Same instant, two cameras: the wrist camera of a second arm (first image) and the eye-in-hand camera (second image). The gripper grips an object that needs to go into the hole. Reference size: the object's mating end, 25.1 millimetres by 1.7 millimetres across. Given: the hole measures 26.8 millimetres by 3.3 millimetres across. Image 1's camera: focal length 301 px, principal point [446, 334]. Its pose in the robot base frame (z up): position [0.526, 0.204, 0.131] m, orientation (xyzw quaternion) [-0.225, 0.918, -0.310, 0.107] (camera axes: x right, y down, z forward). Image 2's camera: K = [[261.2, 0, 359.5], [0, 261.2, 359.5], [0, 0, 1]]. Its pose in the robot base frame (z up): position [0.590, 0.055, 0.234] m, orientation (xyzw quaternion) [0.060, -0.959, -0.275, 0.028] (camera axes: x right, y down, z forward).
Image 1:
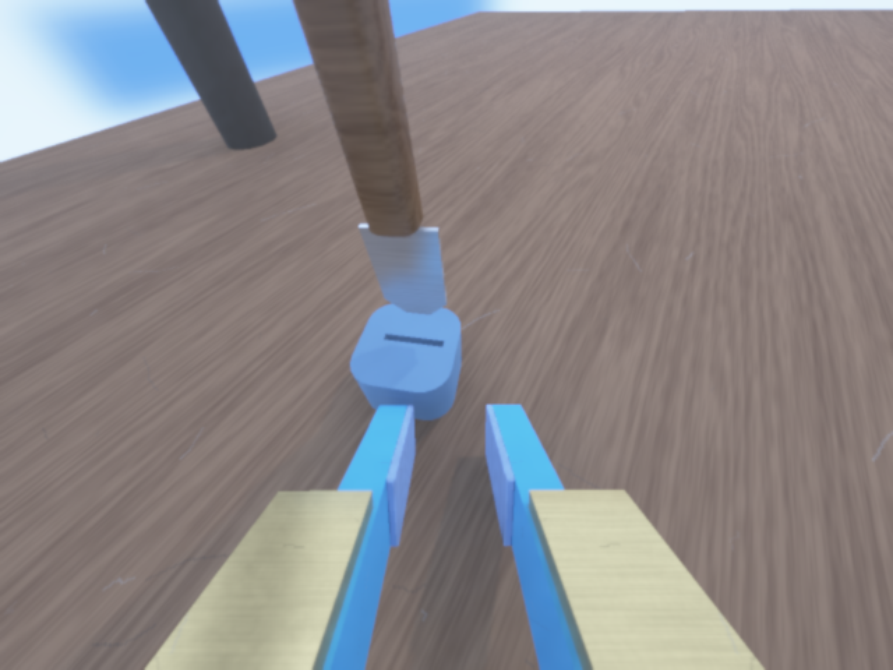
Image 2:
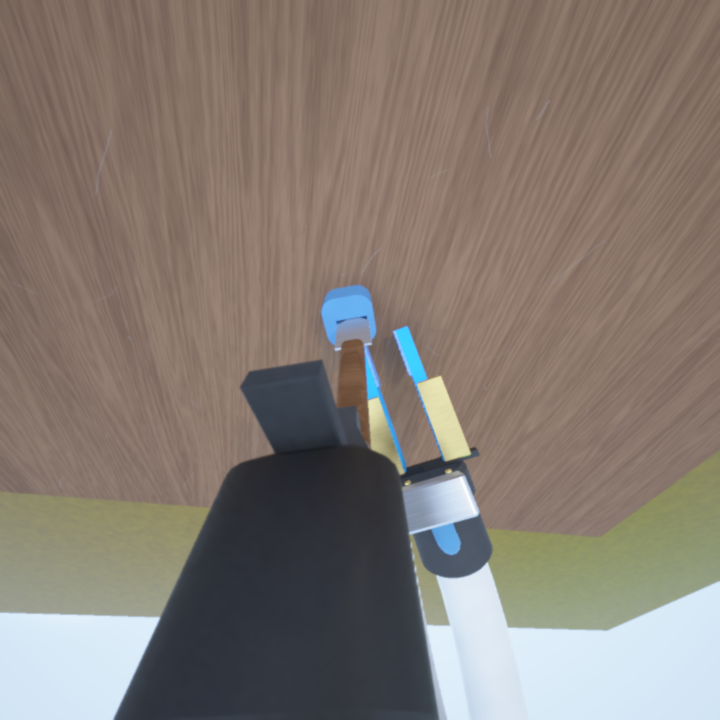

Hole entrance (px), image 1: [413, 340]
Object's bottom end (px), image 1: [418, 312]
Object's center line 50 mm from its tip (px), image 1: [390, 199]
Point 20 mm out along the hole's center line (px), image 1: [406, 308]
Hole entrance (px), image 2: [351, 320]
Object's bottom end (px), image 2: [353, 319]
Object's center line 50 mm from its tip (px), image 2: [353, 354]
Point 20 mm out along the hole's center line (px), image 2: [351, 330]
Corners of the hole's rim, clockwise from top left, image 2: [335, 320], [366, 315], [367, 319], [336, 324]
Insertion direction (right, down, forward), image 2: [-0.02, -0.53, 0.85]
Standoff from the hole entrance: 12 mm
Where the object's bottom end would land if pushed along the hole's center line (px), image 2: [353, 313]
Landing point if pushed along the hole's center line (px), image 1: [422, 330]
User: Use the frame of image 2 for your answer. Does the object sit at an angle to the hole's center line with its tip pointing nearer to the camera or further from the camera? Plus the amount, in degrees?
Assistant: Nearer, 3°
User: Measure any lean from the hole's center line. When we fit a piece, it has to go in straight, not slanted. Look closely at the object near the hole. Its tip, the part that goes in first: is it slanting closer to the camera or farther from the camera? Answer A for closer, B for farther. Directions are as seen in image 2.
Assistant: A
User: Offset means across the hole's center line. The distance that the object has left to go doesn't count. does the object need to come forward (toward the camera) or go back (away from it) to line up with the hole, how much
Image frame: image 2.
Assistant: back, 6 mm
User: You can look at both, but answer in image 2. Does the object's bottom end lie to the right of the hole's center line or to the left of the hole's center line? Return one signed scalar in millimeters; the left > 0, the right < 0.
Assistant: -1
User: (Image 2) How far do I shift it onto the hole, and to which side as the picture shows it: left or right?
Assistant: 1 mm to the left
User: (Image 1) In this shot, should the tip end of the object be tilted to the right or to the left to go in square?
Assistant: It should be tilted to the left.
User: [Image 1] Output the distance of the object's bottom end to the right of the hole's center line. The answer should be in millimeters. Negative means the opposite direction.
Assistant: 5
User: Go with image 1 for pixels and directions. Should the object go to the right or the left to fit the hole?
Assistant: It should go to the left.
